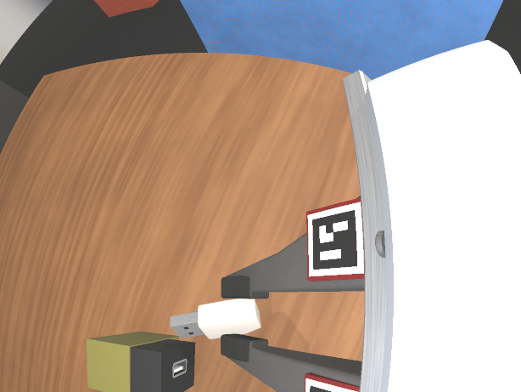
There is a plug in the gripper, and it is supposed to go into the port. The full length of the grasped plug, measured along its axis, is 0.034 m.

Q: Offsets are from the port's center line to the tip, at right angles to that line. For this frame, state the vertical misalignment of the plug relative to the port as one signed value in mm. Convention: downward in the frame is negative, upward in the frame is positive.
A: +16.8 mm
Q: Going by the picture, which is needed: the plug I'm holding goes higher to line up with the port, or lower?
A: lower
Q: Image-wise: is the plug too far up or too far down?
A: Too far up
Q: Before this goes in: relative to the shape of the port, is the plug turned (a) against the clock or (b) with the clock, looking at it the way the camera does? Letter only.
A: b
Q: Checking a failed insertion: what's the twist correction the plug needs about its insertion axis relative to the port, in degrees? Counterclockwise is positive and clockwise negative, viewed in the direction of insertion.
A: 28°
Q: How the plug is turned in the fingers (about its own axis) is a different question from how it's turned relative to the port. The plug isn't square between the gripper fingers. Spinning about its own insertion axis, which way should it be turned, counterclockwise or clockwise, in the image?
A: counterclockwise
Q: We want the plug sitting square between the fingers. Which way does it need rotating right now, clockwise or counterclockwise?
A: It needs rotating counterclockwise, by 30°.
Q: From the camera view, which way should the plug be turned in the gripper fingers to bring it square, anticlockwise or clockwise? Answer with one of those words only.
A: anticlockwise
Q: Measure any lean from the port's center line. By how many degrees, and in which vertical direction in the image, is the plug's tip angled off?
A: 15° down
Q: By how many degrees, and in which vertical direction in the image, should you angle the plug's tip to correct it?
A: 15° up
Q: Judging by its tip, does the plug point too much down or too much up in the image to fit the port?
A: down
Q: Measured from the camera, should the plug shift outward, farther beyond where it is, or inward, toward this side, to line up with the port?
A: Outward
